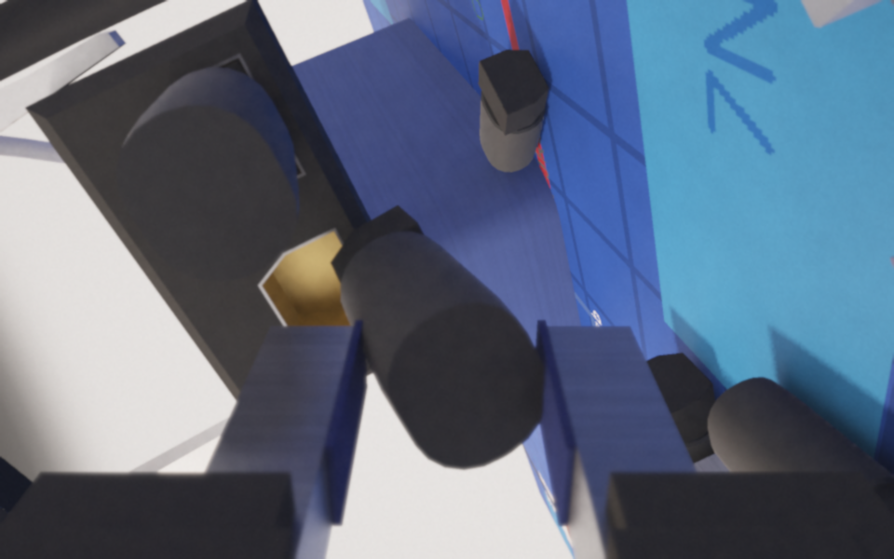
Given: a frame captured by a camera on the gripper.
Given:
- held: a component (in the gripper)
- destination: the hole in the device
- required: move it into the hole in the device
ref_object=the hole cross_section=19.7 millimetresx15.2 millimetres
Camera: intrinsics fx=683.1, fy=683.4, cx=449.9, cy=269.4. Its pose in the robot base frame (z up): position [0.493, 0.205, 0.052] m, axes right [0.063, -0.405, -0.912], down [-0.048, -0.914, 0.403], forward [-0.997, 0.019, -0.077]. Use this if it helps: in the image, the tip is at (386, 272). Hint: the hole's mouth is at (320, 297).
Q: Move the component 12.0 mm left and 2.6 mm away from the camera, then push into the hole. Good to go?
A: Not yet. Tilt the component's back end 5 degrees left and 5 degrees away from the camera, pivoting on its tip. Then make that move, and guide it straight in.

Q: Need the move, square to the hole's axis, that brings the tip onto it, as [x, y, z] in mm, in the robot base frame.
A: [-0.4, -0.4, 12.2]

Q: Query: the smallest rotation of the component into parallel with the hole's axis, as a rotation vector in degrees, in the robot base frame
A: [-2, -5, -4]

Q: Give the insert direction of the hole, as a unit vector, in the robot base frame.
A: [-0.89, 0.46, -0.01]

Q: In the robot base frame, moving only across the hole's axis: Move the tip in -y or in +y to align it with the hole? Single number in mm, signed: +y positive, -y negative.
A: -0.4
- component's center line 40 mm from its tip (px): (457, 369)
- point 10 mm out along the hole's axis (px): (324, 323)
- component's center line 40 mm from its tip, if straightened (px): (435, 401)
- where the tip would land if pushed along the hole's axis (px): (384, 267)
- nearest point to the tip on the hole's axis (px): (321, 303)
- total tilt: 7 degrees
